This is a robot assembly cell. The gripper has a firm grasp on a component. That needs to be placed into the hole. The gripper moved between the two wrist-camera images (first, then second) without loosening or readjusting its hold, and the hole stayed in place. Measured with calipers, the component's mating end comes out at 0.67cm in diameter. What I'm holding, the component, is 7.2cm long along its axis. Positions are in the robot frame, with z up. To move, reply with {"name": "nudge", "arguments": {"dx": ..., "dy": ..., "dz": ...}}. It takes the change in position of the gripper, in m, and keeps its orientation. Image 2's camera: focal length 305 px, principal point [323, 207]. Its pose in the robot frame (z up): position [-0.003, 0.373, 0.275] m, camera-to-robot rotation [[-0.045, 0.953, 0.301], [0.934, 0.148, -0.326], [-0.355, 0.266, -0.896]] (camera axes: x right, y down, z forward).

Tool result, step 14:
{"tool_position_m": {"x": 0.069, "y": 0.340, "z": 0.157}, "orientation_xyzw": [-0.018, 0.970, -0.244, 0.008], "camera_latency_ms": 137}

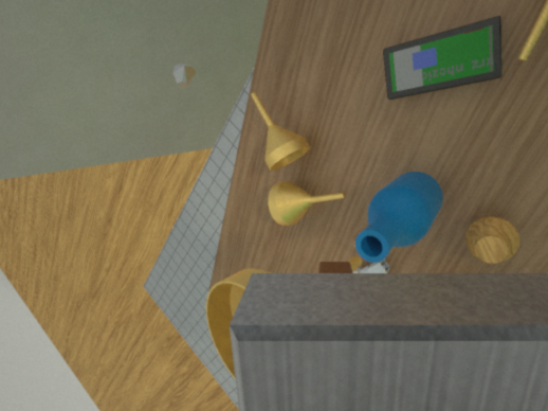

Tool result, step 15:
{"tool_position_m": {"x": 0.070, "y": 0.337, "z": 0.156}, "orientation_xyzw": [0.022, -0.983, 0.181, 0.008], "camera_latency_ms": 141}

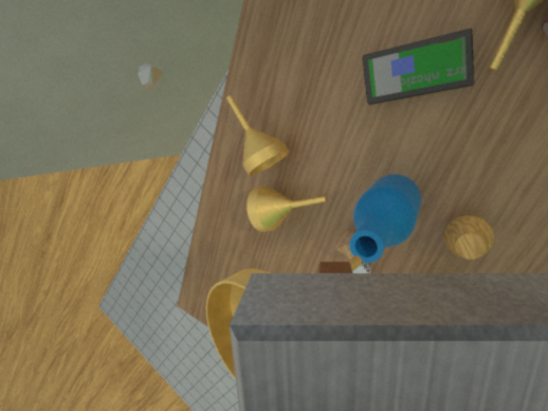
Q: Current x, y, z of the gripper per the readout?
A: {"x": 0.070, "y": 0.337, "z": 0.156}

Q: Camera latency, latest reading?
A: 141 ms

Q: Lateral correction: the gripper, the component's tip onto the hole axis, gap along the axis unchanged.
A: {"name": "nudge", "arguments": {"dx": 0.002, "dy": -0.001, "dz": 0.000}}

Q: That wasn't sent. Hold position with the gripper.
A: {"name": "nudge", "arguments": {"dx": 0.000, "dy": 0.000, "dz": 0.000}}

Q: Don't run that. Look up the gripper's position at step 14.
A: {"x": 0.069, "y": 0.340, "z": 0.157}
